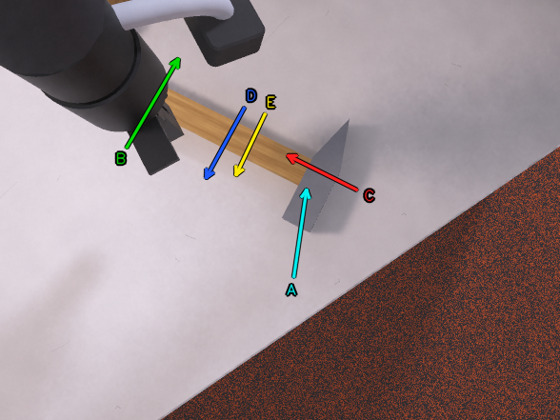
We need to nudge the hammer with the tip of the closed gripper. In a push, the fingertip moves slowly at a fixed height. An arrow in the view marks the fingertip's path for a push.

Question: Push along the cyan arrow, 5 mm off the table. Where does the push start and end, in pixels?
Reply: From [293, 276] to [306, 189]

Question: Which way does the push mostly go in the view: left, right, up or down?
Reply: up

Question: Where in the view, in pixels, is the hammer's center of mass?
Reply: [306, 177]

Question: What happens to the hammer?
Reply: It slides along with almost no turn.
